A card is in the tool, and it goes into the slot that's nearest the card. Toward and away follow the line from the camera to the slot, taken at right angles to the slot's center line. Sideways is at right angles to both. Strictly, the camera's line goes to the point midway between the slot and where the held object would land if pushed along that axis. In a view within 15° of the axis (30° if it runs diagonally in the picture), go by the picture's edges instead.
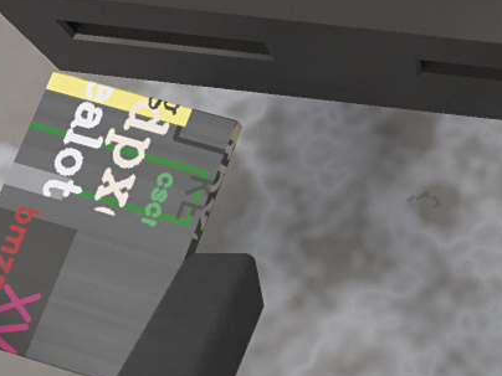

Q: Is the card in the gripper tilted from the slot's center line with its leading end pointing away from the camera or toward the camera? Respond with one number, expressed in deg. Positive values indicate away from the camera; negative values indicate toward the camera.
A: -13
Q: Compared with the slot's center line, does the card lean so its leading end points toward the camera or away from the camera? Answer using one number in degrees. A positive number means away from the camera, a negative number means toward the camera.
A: -13
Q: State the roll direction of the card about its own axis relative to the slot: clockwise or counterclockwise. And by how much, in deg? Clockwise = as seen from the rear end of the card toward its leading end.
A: Counterclockwise, 1°
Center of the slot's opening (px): [166, 40]
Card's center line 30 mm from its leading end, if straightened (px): [62, 347]
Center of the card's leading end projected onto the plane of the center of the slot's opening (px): [168, 39]
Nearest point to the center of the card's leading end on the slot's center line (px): [146, 98]
